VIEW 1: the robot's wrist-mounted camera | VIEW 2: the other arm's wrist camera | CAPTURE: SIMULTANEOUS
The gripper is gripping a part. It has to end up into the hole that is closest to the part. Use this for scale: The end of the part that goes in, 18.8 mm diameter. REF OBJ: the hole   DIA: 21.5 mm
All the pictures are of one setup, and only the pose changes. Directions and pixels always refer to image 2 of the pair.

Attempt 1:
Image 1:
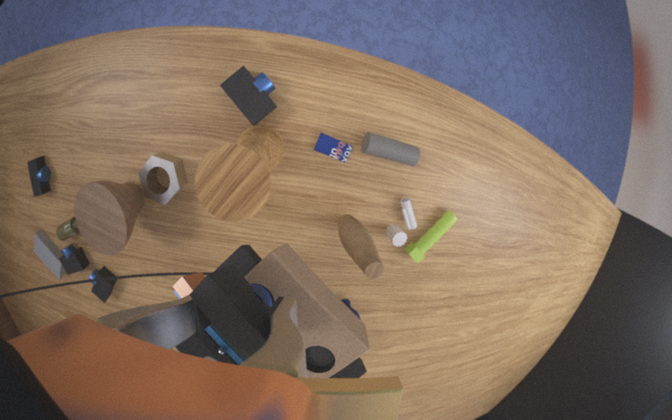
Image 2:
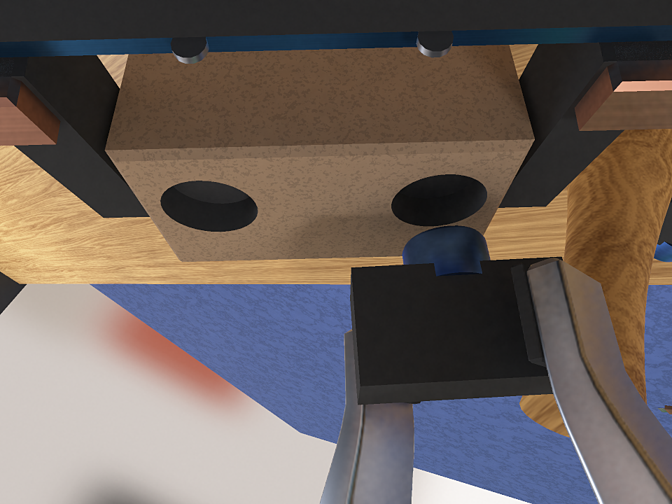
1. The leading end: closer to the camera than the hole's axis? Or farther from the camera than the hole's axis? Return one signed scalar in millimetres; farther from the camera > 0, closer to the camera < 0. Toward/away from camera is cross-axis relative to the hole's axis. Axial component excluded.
4.9
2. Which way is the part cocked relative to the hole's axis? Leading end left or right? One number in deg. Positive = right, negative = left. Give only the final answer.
-2.0
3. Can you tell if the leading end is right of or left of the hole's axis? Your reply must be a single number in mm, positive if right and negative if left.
-0.4
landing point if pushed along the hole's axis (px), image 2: [438, 213]

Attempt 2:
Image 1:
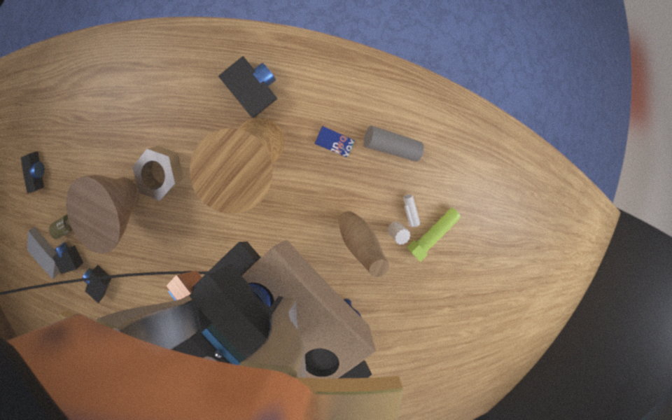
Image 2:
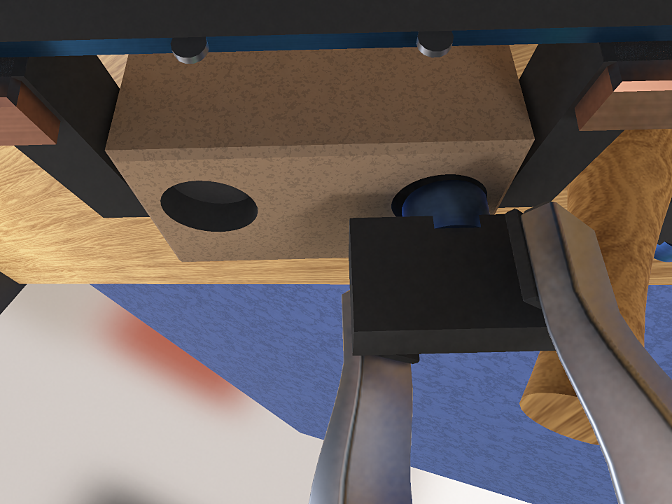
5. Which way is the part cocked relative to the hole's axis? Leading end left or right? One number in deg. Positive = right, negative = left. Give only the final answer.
0.1
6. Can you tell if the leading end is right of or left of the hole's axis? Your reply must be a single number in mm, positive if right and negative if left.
1.0
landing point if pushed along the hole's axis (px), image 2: [443, 202]
